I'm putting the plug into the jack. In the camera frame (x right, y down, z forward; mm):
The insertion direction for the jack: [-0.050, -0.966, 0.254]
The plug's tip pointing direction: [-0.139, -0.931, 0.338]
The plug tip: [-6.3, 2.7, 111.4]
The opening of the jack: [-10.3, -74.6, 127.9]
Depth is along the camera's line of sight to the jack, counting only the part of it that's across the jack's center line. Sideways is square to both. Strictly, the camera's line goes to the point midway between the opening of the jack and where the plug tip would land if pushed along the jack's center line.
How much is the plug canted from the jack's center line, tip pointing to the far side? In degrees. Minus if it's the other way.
5

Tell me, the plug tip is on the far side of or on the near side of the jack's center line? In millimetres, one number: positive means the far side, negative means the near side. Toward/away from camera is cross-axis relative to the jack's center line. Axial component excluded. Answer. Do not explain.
3.7

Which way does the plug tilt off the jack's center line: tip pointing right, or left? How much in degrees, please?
Left, 5°
